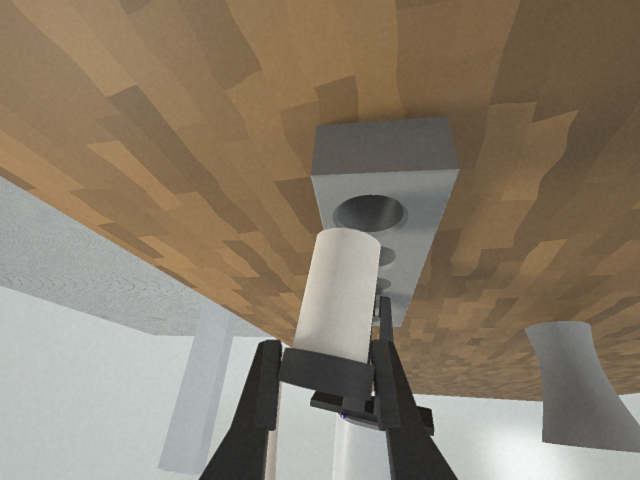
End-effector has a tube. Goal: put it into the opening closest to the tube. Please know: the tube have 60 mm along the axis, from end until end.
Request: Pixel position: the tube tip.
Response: (348,241)
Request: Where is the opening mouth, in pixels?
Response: (369,218)
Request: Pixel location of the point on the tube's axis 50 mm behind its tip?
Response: (328,359)
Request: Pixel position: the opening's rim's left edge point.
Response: (336,218)
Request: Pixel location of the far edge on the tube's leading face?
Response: (349,252)
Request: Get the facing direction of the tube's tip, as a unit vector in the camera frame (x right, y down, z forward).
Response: [0.19, -0.89, 0.41]
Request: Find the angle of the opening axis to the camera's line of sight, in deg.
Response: 55.6°
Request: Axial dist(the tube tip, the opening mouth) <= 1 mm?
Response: no
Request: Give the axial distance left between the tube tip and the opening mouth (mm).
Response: 13.0 mm
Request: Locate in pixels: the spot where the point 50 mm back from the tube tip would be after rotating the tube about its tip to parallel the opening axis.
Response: (345,360)
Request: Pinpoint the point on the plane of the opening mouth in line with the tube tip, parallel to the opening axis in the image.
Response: (349,217)
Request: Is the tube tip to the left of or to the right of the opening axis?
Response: left
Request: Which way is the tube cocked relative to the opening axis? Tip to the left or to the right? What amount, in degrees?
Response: right, 7.8°
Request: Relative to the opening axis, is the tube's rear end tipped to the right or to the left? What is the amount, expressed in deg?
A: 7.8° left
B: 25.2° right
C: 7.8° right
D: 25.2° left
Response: A
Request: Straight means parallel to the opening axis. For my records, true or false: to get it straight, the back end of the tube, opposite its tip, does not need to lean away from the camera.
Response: True
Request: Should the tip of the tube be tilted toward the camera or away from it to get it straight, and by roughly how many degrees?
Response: Away from the camera, 5.3°
